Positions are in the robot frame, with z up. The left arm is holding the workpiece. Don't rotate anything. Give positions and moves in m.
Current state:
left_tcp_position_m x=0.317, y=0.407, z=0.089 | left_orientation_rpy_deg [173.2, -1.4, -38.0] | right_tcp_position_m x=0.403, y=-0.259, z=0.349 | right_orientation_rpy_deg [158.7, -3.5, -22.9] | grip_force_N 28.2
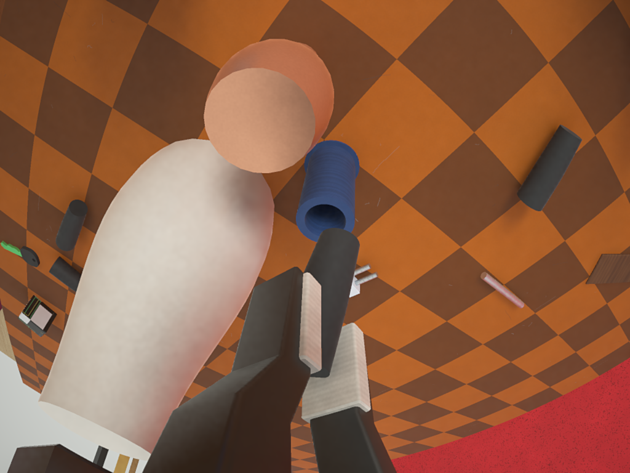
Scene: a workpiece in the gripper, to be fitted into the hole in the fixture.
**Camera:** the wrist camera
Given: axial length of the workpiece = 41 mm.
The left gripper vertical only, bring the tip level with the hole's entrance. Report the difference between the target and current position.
x=0.000, y=0.000, z=-0.021

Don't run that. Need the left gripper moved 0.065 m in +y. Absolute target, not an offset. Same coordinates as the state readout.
x=0.317, y=0.472, z=0.089
